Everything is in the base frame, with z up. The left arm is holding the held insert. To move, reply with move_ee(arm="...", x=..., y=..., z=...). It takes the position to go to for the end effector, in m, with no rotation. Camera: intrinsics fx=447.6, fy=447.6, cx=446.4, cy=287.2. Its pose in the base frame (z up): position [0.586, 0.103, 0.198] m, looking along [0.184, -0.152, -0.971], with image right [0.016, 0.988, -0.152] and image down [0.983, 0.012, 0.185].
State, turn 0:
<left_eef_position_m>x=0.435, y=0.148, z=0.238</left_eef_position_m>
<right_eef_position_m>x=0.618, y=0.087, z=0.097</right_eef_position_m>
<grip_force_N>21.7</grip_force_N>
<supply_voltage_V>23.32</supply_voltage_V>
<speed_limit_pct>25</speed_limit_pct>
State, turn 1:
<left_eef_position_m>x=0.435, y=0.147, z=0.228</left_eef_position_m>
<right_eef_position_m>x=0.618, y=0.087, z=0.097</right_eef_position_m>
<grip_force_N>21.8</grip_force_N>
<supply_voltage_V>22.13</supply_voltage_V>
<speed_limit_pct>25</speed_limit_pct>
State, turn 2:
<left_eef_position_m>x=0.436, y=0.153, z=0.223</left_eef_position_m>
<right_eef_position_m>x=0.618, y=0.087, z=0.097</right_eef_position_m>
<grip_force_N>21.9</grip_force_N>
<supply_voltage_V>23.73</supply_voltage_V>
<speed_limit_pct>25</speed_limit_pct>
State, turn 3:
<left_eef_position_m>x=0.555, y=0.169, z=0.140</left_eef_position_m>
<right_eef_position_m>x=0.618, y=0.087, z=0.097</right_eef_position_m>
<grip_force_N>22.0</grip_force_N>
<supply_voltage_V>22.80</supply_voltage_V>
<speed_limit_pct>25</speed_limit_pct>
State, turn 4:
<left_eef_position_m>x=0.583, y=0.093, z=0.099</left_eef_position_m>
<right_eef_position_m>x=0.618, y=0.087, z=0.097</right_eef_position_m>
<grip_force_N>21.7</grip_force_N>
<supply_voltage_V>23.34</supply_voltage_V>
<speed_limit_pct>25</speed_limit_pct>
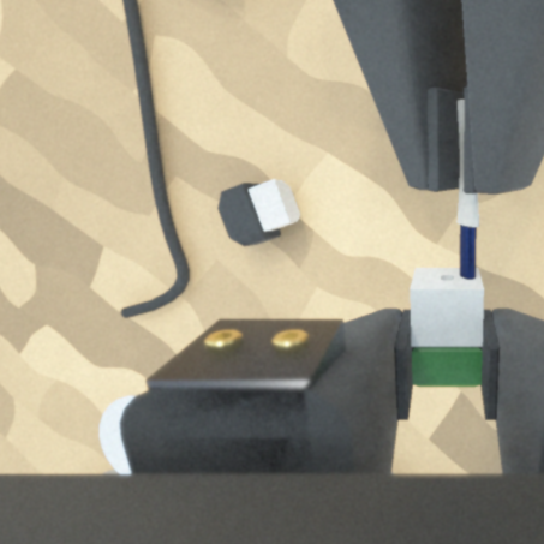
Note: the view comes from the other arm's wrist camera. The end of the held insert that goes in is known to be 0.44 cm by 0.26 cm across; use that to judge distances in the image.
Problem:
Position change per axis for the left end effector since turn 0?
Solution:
x=0.148, y=-0.055, z=-0.139
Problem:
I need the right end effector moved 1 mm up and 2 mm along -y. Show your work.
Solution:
Now at x=0.618, y=0.087, z=0.097
Move by x=0.000, y=-0.002, z=0.001
x: 0.618 + 0.000 = 0.618
y: 0.087 - 0.002 = 0.085
z: 0.097 + 0.001 = 0.098
Answer: move_ee(arm="right", x=0.618, y=0.085, z=0.098)
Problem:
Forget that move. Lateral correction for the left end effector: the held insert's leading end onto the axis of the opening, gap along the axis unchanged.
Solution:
move_ee(arm="left", x=0.583, y=0.088, z=0.099)
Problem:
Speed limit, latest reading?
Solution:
25%
